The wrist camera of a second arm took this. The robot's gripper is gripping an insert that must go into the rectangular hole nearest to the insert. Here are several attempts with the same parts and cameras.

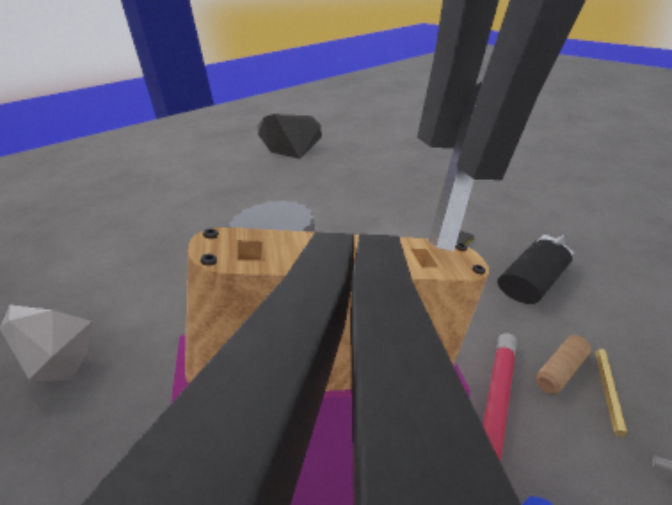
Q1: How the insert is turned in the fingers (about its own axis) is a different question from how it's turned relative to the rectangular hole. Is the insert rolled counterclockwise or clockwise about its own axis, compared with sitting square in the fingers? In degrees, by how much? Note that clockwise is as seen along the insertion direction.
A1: clockwise, 24 degrees
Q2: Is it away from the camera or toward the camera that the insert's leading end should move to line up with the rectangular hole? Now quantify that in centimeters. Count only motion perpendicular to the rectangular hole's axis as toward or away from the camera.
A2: toward, 0.31 cm
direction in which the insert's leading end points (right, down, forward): [-0.25, 0.96, 0.10]
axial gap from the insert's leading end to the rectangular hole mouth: 0.40 cm

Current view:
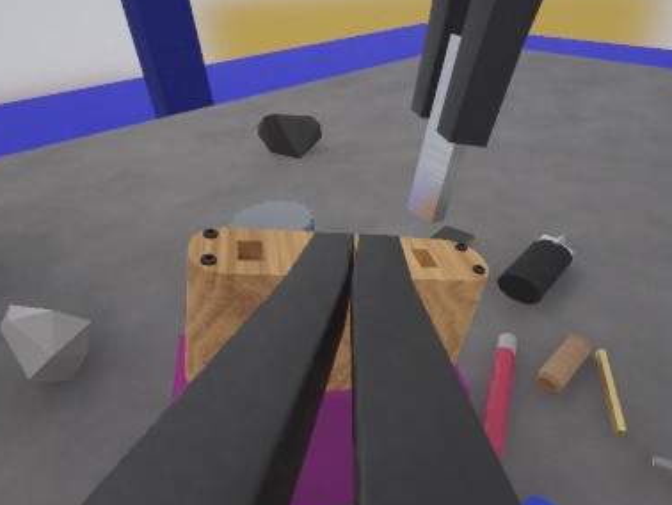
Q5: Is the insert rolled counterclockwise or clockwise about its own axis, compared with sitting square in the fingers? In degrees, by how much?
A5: counterclockwise, 25 degrees
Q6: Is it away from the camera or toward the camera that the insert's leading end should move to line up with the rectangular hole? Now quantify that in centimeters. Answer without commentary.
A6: toward, 0.24 cm
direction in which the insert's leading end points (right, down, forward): [-0.20, 0.87, 0.46]
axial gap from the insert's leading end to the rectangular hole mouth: 1.35 cm

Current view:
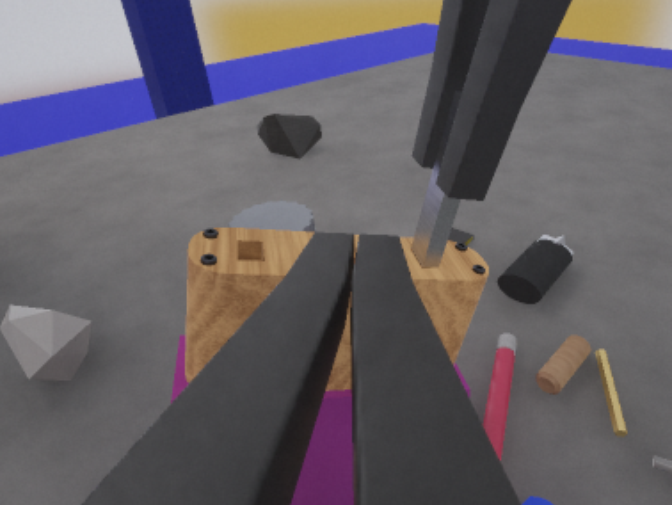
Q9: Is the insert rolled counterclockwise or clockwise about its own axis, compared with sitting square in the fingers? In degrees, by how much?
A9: 0 degrees
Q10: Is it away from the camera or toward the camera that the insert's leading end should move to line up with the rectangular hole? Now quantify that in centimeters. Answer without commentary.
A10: 0.00 cm
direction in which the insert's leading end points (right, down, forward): [-0.20, 0.86, 0.46]
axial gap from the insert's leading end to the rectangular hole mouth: 0.01 cm

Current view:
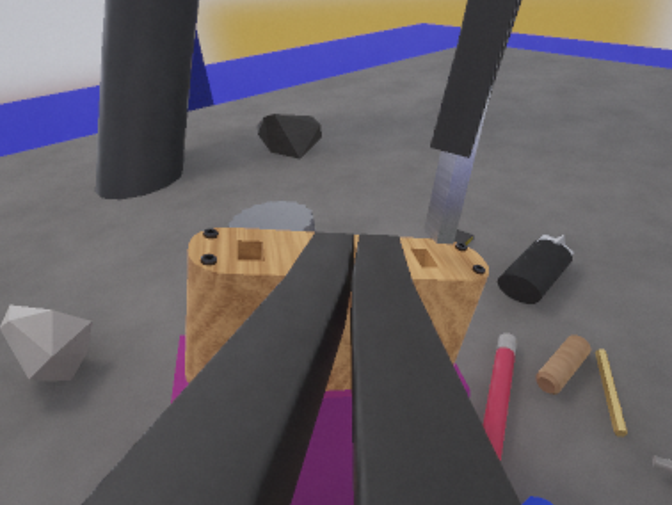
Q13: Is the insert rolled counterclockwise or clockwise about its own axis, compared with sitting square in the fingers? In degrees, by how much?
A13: counterclockwise, 30 degrees
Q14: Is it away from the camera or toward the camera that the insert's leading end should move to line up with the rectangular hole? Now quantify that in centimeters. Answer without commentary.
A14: toward, 0.35 cm
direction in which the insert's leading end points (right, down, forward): [-0.16, 0.92, 0.36]
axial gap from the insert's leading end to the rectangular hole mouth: 0.68 cm

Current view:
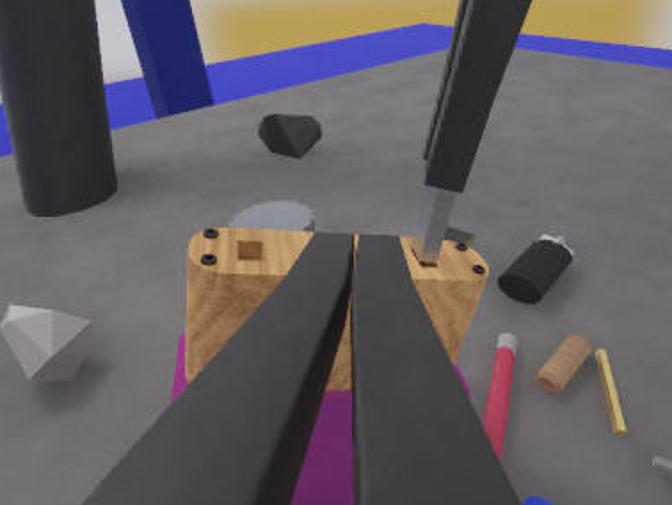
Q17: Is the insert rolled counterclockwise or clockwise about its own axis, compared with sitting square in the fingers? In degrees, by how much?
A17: counterclockwise, 14 degrees
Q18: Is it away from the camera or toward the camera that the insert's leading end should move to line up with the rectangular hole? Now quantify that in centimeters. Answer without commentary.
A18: toward, 0.13 cm
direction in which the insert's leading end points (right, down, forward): [-0.19, 0.89, 0.42]
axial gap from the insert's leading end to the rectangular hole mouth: 0.07 cm
